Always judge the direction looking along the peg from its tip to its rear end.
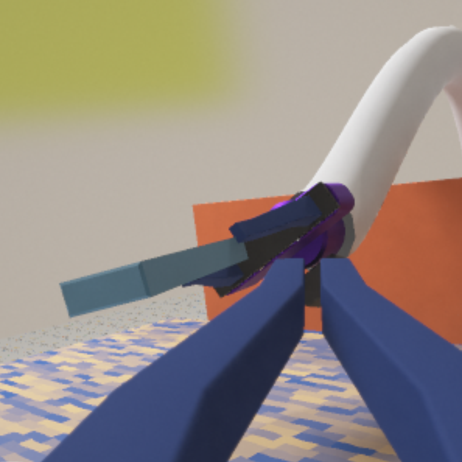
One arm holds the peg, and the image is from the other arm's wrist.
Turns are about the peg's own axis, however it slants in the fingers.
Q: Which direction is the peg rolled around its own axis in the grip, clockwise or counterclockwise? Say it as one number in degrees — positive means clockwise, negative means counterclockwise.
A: 22

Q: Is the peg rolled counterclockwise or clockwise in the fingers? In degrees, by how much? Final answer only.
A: 22° clockwise
